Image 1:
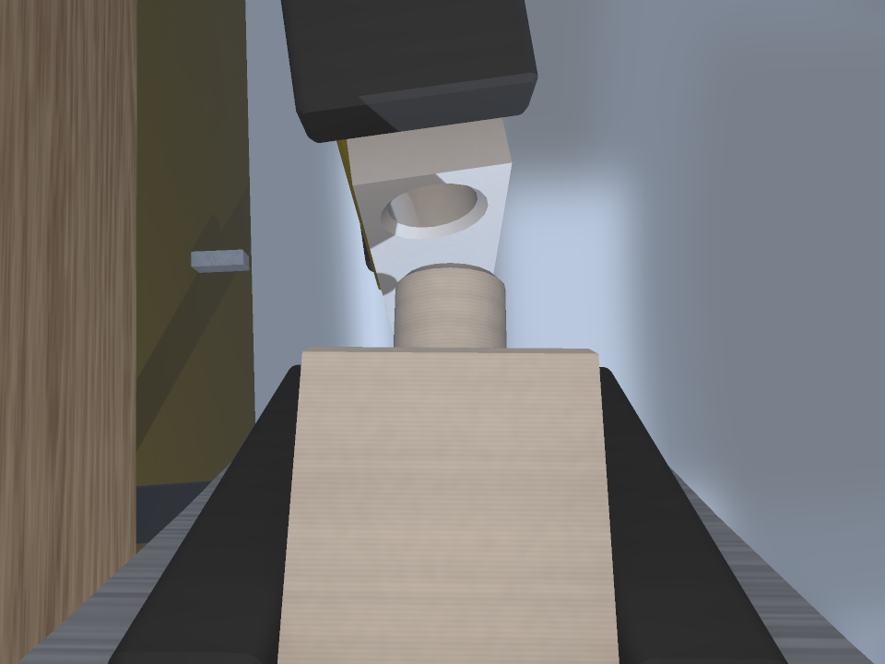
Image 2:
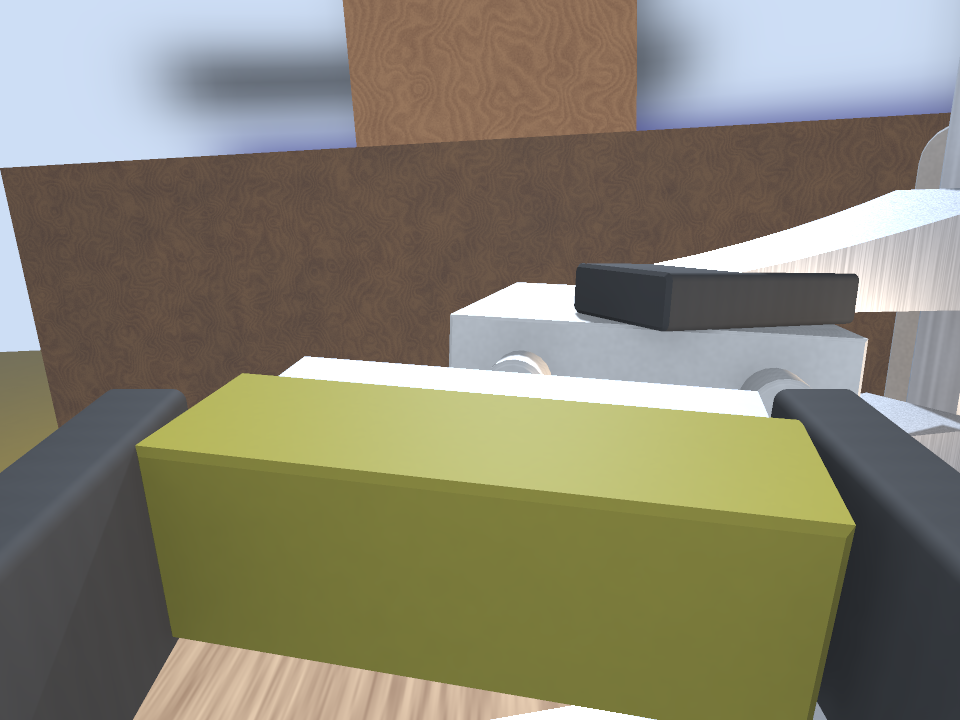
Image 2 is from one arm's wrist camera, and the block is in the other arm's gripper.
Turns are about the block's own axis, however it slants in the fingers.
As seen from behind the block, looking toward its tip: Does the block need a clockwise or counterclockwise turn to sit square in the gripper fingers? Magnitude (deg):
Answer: 0°
